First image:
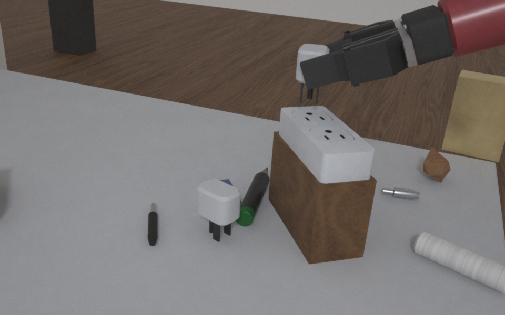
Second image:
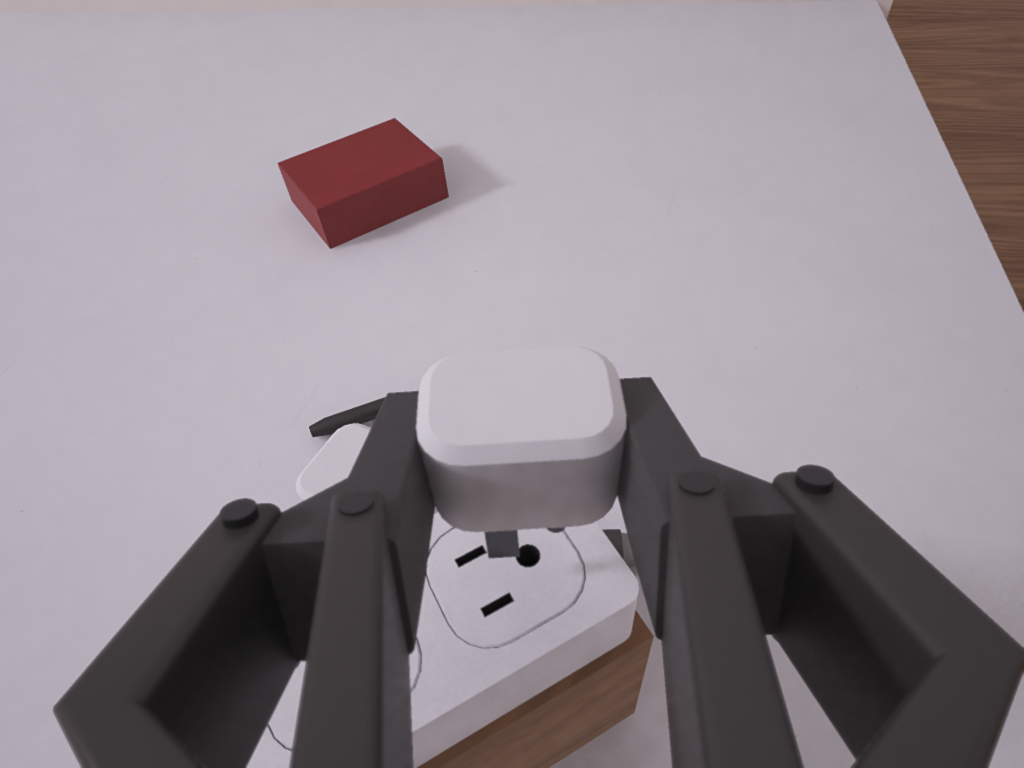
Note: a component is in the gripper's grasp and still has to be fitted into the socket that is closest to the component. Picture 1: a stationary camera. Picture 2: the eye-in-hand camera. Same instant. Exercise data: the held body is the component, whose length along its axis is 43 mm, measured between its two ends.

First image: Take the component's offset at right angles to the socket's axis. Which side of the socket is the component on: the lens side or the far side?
the far side
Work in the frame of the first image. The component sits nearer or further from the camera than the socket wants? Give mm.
Further, 6 mm.
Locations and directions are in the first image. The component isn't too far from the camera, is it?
Yes, it is.
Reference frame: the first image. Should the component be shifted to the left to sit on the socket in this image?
No
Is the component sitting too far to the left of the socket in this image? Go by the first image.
Yes
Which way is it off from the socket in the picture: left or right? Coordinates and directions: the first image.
Left
